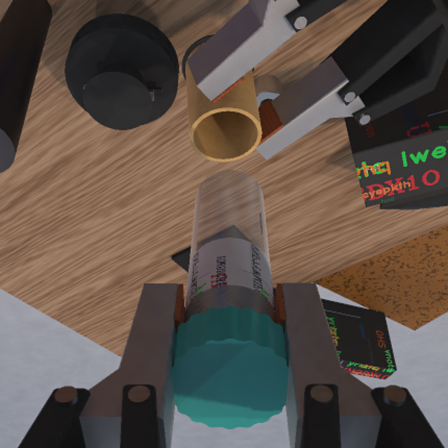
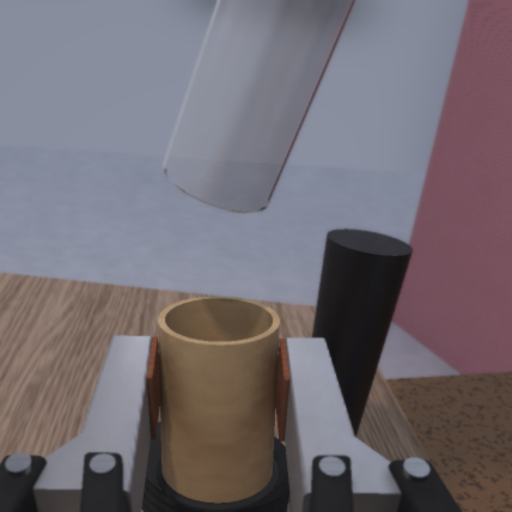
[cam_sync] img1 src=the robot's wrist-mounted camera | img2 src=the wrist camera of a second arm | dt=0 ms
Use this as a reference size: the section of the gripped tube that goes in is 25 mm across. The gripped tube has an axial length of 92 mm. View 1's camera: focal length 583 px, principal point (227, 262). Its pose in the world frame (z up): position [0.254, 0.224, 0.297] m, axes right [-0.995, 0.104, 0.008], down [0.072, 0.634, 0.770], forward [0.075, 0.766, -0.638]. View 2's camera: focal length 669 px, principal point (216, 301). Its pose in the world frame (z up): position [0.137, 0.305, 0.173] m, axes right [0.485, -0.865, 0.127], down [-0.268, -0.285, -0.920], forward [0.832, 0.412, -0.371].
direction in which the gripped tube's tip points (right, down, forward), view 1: [0.00, -0.58, 0.82]
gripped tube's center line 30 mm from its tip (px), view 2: (265, 54)

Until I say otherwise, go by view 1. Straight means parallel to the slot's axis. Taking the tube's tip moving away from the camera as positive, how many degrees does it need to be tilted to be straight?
-21°

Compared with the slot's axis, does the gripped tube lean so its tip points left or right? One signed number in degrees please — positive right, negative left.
3

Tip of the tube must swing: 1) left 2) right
1
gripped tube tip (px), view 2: (214, 187)
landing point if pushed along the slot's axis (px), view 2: (213, 315)
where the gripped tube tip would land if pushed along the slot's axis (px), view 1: (223, 140)
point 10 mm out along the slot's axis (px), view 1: (227, 154)
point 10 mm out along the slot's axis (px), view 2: (219, 278)
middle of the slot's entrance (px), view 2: (218, 318)
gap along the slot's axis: 30.9 mm
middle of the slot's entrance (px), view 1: (225, 136)
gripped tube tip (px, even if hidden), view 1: (229, 199)
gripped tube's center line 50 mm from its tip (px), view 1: (229, 280)

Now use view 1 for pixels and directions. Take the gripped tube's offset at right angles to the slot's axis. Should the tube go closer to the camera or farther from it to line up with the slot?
Closer

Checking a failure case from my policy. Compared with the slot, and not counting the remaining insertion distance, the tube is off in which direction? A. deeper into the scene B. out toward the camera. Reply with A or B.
A
